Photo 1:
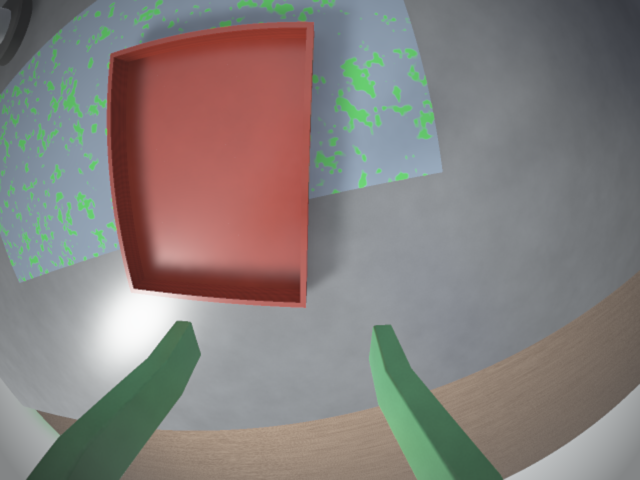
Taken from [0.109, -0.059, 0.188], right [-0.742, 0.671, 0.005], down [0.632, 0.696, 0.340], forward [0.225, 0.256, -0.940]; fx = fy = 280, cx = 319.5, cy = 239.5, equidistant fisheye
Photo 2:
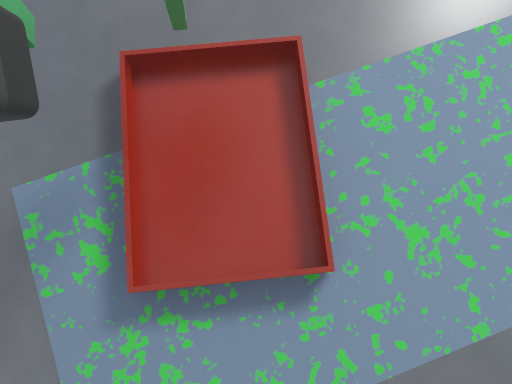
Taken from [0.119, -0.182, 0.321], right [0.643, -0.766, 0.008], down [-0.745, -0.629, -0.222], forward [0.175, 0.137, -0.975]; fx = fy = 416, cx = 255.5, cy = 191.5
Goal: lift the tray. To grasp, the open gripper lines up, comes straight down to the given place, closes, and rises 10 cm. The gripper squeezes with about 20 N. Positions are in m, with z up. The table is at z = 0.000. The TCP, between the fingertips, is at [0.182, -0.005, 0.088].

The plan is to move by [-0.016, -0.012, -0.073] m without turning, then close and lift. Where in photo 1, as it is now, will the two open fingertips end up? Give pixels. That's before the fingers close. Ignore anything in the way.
[235, 249] and [360, 248]

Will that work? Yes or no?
Yes
